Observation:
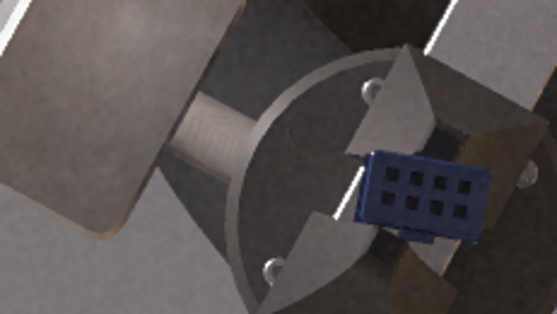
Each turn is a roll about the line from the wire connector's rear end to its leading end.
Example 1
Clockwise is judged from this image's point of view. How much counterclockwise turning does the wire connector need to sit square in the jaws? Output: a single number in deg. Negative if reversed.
-19
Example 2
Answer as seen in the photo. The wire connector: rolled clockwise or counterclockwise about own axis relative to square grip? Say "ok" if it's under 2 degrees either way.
counterclockwise
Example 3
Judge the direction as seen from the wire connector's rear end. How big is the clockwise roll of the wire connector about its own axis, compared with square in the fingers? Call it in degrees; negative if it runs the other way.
19
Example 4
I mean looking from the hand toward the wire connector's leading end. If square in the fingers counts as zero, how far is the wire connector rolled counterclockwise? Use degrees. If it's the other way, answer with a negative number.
-19
